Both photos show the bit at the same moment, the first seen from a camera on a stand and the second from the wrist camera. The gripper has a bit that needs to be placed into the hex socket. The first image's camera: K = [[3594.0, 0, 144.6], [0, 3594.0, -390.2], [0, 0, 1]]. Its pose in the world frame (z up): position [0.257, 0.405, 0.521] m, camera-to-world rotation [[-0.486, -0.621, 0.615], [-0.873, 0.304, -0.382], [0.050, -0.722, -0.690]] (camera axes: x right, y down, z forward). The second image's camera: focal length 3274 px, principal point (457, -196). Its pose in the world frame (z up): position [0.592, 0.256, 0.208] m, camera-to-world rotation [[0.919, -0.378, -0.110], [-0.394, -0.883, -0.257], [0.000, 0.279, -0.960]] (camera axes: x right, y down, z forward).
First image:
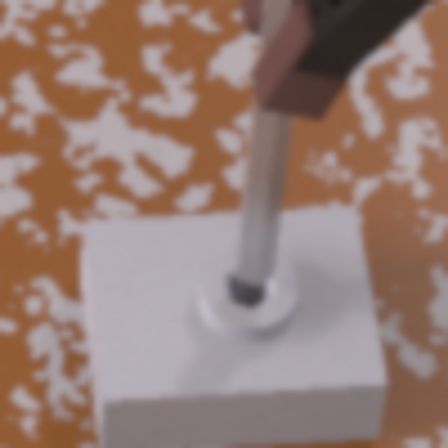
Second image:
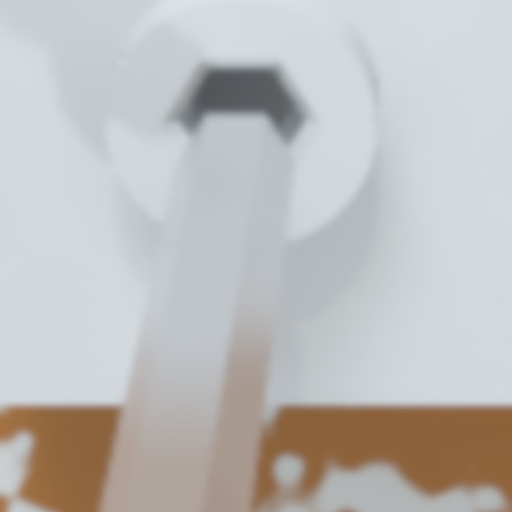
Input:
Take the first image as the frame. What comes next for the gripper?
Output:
It's lined up and straight, so slide it straight in.
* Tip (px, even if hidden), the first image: (253, 270)
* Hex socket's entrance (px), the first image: (249, 286)
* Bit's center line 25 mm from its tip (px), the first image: (264, 179)
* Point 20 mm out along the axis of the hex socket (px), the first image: (258, 214)
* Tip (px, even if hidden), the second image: (236, 158)
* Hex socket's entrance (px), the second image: (241, 125)
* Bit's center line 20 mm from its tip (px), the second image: (212, 299)
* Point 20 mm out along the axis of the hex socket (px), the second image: (218, 259)
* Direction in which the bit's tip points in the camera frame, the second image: [0.00, -0.28, 0.96]
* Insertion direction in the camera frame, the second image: [0.00, -0.28, 0.96]
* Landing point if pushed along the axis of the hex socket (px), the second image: (241, 130)
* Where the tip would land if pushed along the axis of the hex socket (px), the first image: (251, 286)
